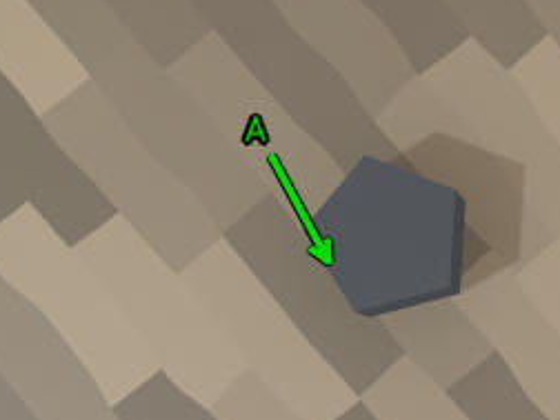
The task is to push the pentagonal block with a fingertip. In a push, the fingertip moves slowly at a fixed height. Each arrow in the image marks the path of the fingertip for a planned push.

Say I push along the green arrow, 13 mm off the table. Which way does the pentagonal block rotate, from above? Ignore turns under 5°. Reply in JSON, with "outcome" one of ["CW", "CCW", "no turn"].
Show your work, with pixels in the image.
The push goes from (272, 157) to (328, 260).
In the image, it goes mostly down.
The center of mass is at (392, 239).
The push's line passes left of the center of mass.
Pushing down, left of the center of mass, turns it counterclockwise.
Answer: {"outcome": "CCW"}
